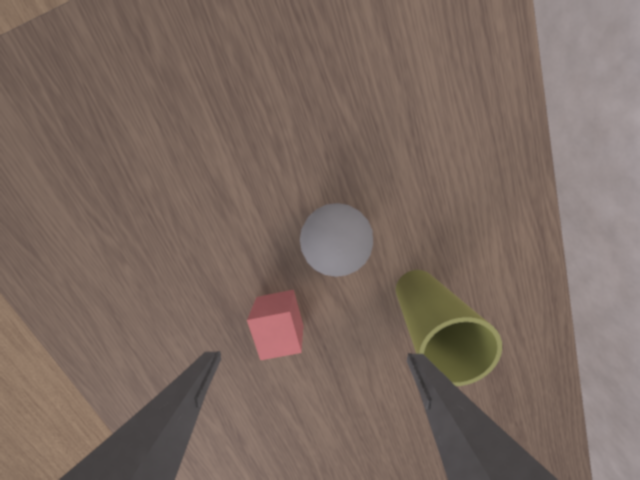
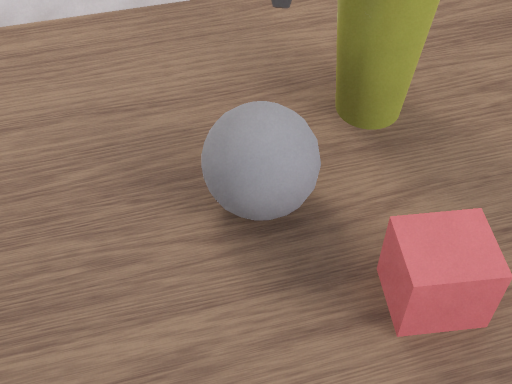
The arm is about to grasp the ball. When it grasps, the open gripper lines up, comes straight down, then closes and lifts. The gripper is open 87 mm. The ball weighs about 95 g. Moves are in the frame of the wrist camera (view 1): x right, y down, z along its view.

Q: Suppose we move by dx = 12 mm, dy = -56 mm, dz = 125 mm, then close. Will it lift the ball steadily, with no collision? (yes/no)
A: yes

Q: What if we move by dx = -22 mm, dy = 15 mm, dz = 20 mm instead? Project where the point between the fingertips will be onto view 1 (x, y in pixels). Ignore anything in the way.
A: [274, 368]

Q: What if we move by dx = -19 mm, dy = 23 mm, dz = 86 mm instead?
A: [291, 341]

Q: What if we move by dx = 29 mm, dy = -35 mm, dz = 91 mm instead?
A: [353, 264]

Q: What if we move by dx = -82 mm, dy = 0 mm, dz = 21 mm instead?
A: [163, 340]

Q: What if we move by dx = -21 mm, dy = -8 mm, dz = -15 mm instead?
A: [264, 350]

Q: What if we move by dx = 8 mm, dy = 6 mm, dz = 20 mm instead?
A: [330, 353]

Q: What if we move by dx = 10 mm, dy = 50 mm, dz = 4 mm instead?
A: [335, 456]
